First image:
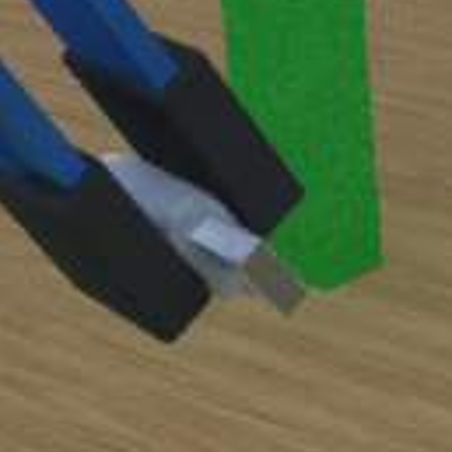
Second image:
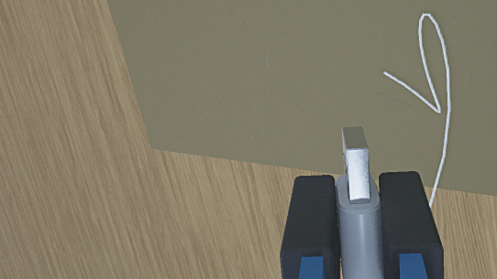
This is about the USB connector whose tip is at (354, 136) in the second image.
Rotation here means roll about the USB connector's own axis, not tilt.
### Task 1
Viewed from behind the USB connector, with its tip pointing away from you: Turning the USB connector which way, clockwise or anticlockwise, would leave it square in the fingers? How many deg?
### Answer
anticlockwise, 4 degrees
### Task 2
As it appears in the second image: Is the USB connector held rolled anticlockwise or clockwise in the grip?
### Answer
anticlockwise
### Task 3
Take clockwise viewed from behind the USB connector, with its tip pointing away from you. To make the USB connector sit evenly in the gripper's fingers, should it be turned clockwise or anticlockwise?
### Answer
anticlockwise
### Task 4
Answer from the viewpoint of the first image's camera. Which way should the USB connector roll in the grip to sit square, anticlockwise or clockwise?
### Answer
clockwise
